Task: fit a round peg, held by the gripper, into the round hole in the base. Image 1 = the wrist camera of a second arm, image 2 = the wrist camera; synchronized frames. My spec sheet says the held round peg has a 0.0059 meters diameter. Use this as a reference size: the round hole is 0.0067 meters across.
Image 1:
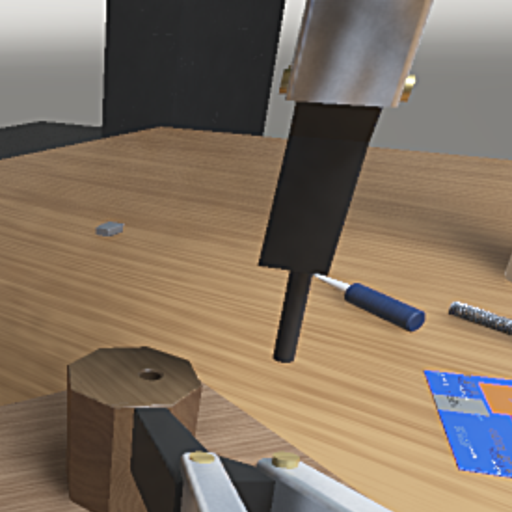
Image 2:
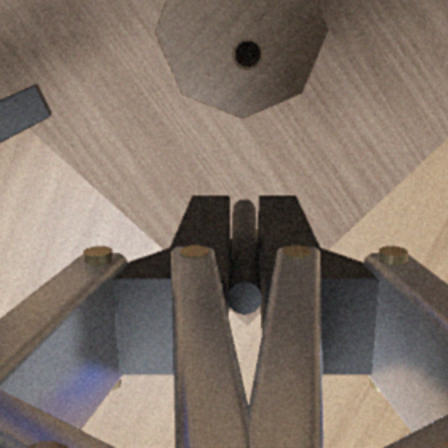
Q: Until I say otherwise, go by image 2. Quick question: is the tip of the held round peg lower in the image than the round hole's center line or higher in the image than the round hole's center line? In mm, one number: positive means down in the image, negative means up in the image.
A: +37.8

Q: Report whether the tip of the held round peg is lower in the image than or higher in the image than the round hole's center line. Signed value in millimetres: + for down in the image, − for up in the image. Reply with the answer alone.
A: +37.8

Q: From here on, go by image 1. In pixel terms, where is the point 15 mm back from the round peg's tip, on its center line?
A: [293, 308]

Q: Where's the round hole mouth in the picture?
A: [150, 374]

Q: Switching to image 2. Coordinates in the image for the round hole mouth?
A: [247, 54]

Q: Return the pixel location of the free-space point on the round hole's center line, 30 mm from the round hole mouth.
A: [246, 61]

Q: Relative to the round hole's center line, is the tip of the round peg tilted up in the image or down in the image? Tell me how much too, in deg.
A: 1° down

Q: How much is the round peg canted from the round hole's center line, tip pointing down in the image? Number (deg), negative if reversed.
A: +1

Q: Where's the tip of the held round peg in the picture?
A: [244, 210]

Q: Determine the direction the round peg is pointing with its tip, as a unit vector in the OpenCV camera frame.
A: [0.01, -0.29, 0.96]

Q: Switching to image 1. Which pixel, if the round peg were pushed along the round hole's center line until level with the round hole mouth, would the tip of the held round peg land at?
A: [275, 395]

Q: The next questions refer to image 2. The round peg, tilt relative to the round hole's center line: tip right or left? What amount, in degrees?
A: 1° left

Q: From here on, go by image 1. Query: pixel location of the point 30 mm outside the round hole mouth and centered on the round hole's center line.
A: [159, 283]

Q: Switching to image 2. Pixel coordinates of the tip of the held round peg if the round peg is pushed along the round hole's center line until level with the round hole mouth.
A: [244, 198]

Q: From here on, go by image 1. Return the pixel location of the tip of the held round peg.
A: [283, 358]
